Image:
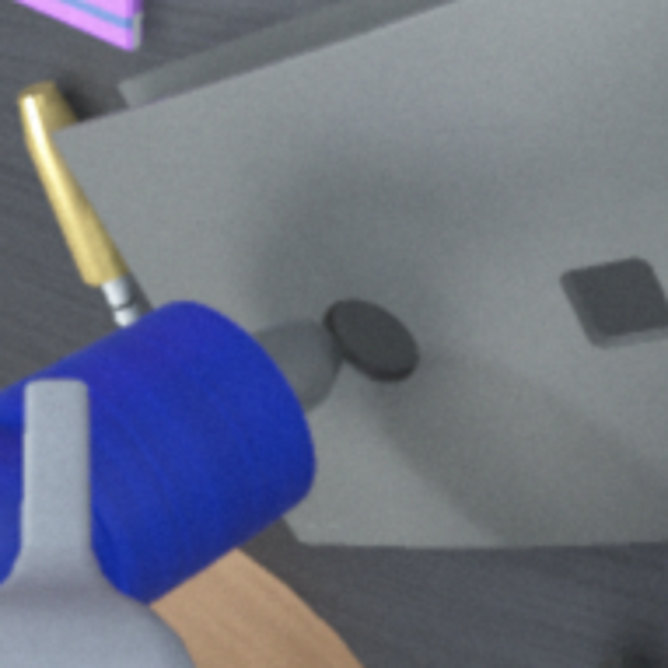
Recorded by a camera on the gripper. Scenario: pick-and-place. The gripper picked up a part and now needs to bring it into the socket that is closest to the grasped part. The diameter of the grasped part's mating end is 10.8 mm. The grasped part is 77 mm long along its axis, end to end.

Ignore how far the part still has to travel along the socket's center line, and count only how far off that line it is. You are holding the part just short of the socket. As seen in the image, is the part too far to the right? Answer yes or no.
No

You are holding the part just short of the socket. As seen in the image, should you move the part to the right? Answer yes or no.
Yes

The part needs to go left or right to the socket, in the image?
Right

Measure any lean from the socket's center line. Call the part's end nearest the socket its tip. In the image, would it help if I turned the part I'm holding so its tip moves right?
No

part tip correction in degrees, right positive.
-14

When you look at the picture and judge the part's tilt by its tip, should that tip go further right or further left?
The tip should go further left.
